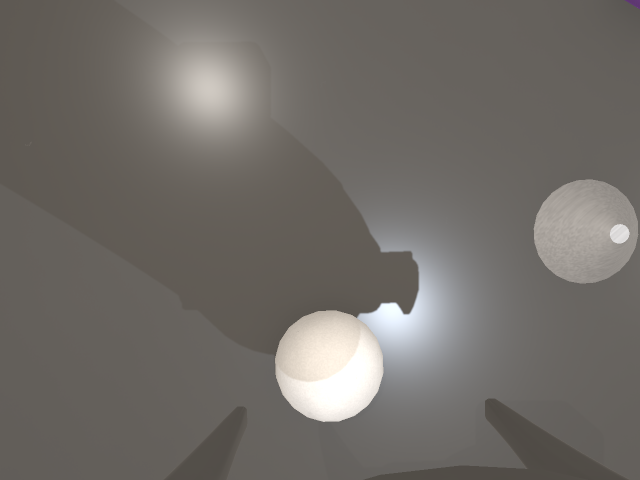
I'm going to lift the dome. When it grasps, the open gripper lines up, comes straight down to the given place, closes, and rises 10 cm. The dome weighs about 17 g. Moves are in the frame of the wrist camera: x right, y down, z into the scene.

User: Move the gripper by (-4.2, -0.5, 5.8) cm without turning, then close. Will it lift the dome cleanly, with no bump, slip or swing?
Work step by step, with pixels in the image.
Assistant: Open fingertips: (169, 347) and (331, 342)
Their height above the table: 1.2 cm
Way in: a finger hits the dome at (333, 355).
Answer: No.
